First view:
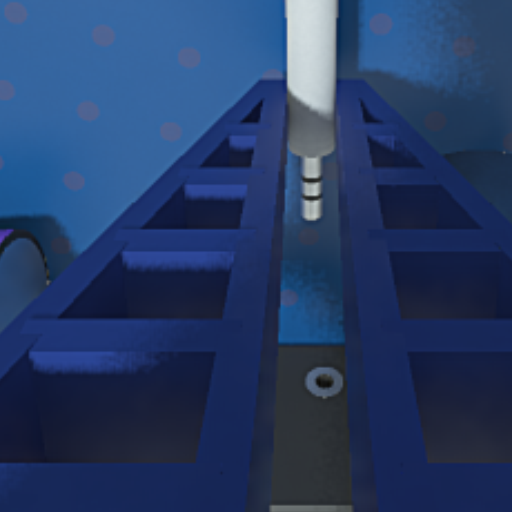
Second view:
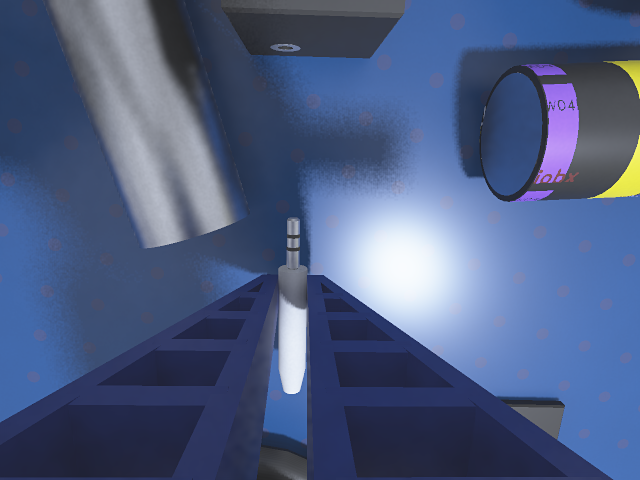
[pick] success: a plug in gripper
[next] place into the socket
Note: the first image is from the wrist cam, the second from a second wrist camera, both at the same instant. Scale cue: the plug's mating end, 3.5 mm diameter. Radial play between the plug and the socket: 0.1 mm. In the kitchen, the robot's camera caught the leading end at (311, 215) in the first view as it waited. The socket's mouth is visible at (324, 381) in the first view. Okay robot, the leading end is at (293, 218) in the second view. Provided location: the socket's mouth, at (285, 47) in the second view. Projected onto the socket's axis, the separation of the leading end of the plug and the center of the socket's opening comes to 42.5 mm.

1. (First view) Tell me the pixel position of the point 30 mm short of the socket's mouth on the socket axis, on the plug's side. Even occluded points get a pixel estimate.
(325, 257)

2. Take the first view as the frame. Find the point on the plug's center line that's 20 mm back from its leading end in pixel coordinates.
(311, 113)

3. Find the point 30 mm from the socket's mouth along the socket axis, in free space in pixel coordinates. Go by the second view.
(284, 169)

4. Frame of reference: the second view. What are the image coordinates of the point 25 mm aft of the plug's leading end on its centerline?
(292, 305)

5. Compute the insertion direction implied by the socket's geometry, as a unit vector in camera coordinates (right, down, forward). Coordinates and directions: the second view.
[0.02, -0.97, -0.24]

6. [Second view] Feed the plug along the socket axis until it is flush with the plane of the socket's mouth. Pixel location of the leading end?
(295, 43)

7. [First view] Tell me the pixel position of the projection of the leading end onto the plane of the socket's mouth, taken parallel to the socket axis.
(311, 400)

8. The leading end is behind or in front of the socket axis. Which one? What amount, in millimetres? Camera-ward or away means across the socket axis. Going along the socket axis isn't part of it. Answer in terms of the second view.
In front, 4.7 mm

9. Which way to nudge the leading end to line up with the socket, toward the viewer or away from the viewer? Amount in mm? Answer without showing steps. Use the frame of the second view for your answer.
Away, 4.7 mm

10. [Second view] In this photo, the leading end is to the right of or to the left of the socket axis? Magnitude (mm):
Right, 2.4 mm

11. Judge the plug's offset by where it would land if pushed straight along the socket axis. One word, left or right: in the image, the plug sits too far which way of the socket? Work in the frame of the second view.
right
